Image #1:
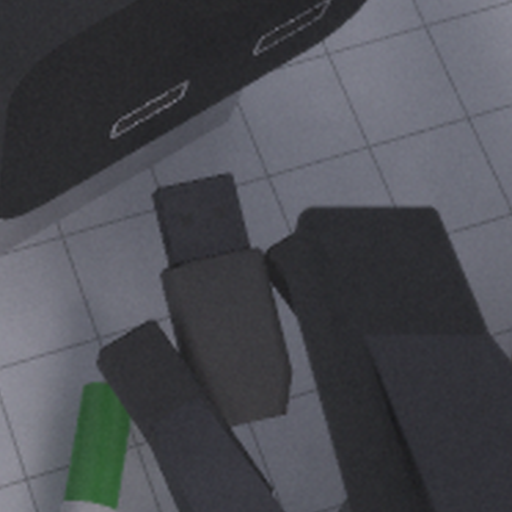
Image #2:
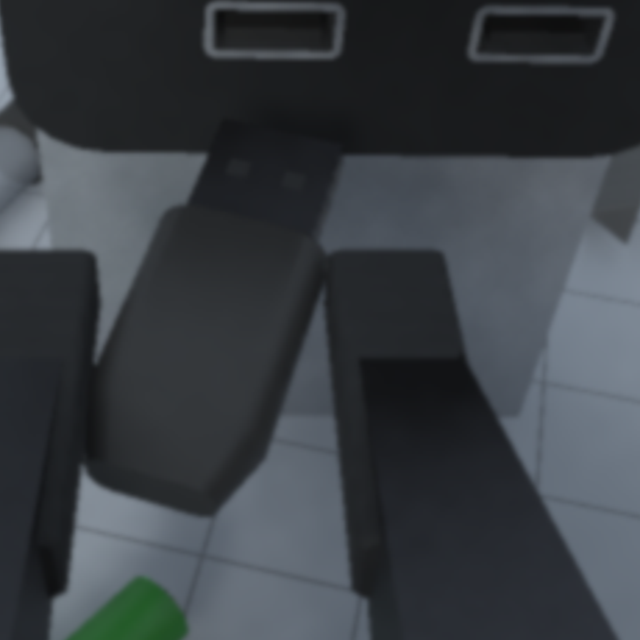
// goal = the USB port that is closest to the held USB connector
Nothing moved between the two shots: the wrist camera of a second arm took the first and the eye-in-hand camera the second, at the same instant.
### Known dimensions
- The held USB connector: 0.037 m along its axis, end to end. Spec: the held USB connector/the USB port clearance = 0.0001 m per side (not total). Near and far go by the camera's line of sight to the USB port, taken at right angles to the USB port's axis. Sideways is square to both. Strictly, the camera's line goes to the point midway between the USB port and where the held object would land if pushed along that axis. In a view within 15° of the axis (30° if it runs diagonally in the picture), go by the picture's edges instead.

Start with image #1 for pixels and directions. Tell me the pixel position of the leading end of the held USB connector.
[191, 182]
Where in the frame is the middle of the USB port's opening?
[149, 109]
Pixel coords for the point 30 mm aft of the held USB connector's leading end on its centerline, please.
[238, 374]
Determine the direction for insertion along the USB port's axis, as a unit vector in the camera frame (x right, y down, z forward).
[-0.52, -0.81, 0.26]
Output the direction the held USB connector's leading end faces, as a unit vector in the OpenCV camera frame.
[-0.22, -0.97, 0.09]
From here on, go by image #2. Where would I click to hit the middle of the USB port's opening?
[274, 30]
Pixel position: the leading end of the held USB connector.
[283, 145]
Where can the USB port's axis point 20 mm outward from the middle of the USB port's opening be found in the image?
[283, 155]
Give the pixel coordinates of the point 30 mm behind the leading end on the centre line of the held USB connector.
[180, 411]
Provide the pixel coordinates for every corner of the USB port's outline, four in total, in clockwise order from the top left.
[213, 8], [337, 10], [333, 52], [212, 50]
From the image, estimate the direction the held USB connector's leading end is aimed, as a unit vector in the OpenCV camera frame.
[0.31, -0.81, 0.49]
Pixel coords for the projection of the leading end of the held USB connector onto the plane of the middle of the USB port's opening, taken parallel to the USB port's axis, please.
[277, 74]
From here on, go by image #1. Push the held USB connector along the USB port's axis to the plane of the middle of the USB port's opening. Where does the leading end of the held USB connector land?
[147, 122]
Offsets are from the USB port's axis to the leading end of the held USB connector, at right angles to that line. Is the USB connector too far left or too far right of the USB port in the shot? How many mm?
Left, 1.3 mm
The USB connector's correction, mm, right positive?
1.3 mm
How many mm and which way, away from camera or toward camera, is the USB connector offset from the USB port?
5.0 mm away from the camera.
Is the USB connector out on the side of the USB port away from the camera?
Yes
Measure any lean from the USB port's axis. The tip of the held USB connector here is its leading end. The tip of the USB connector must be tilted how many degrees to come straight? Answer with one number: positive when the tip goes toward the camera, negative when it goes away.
-4°
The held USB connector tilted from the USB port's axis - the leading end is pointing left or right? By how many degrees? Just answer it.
Right, 21°
